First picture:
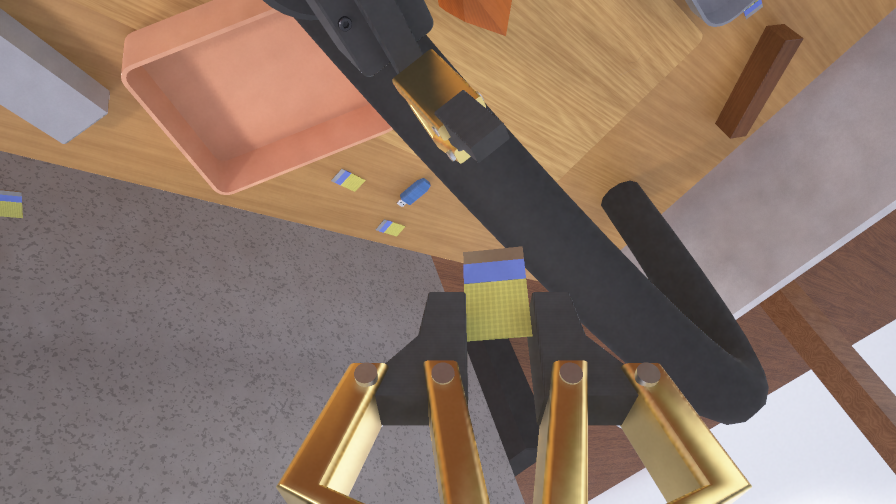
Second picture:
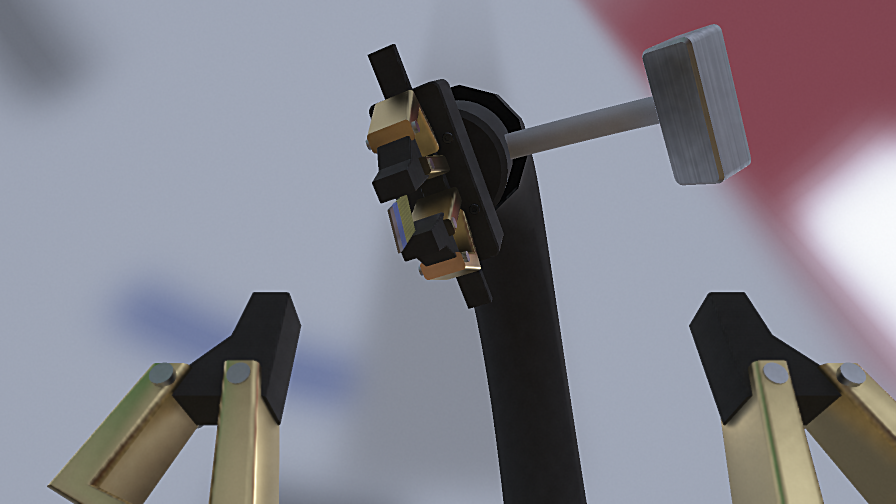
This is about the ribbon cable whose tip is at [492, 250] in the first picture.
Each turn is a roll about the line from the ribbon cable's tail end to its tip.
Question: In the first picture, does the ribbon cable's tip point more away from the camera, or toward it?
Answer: away
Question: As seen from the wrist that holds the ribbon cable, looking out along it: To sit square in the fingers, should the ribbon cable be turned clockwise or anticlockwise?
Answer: clockwise
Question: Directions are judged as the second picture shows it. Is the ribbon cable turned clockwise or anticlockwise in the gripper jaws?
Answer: clockwise
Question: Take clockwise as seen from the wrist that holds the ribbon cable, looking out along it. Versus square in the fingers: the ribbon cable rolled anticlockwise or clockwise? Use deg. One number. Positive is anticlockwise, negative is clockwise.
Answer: +9
